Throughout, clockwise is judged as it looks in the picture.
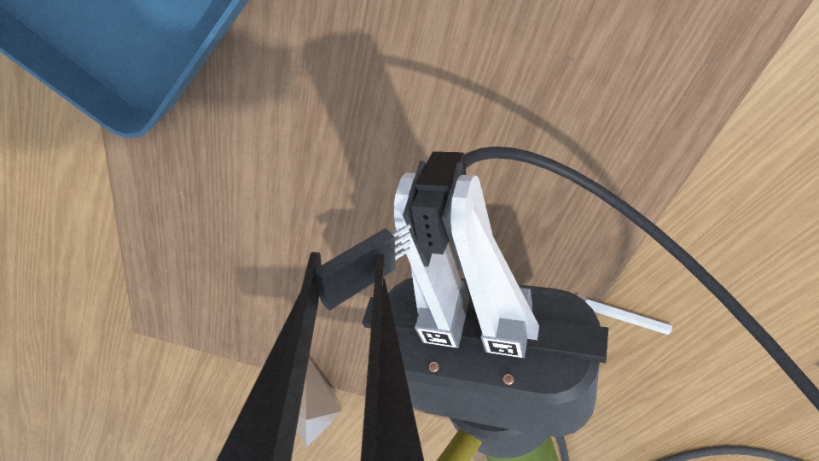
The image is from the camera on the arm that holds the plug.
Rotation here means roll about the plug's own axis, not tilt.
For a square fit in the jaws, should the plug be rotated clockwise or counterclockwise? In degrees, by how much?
4° clockwise
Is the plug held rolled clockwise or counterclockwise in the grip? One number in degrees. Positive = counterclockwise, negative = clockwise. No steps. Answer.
4
